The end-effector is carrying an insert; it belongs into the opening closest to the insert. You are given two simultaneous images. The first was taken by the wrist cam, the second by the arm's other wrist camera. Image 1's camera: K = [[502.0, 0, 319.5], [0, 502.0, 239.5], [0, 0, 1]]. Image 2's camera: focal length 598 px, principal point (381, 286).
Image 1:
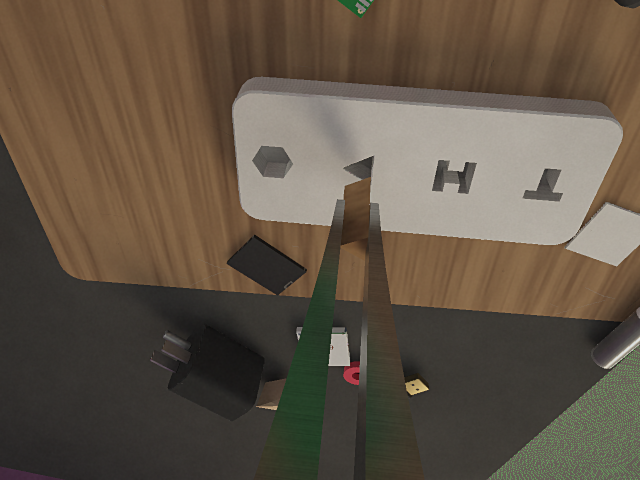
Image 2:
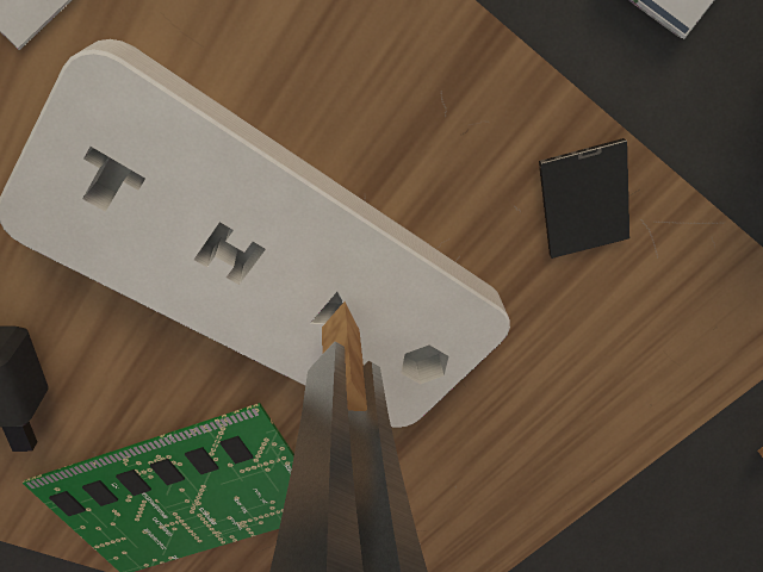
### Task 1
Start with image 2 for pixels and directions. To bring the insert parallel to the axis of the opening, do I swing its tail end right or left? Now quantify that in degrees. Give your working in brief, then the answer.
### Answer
Tip at (342, 319)
30 mm back along its center line: (347, 390)
If it were straight, that would be at (344, 393)
The difference has a component of 2.6 px right
At about 4.2 px/mm, that's 2.6 / 4.2 = 0.6 mm
Its tail end leans asin(0.6 / 30) = 1° that way, so its tip points left
So: 1 deg left
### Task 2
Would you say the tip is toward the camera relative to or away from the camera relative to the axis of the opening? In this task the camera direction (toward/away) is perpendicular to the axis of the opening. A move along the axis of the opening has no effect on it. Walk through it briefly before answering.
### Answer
Image 2: tip at (342, 319), opening at (334, 313)
Image 1: tip at (361, 187), opening at (362, 169)
Let g be the gap along the axis, d the offset away from image 2's camera, and s the offset to the right in image 2
s ≈ 2.1 mm
In image 2 it looks 1.6 mm out along the axis: 0.58 g + 0.81 d - 0.01 s = 1.6
In image 1 it looks 6.7 mm out along the axis: 0.54 g - 0.69 d + 0.48 s = 6.7
Solving: g = 6.8 mm, d = -2.9 mm
So: toward
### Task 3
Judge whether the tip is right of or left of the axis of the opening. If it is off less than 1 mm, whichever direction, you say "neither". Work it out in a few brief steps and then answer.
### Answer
Tip at (342, 319), opening at (334, 313)
Gap along the axis ≈ 6.8 mm
Pushed straight in, it lands at (341, 305)
Its miss has a component of 7.2 px right
Scale that way ≈ 3.44 px/mm
Offset = 7.2 / 3.44 = 2.1 mm
So: right
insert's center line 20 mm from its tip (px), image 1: (358, 221)
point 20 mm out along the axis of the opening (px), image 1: (360, 200)
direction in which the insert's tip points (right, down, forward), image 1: [0.10, -0.67, 0.73]
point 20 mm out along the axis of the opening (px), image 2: (335, 357)
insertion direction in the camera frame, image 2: [-0.08, -0.54, 0.84]
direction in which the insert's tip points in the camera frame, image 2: [-0.10, -0.52, 0.85]
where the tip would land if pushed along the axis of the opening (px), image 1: (361, 177)
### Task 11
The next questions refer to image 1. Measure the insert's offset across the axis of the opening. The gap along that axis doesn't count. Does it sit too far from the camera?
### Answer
Yes.
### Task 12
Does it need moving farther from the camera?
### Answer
No.
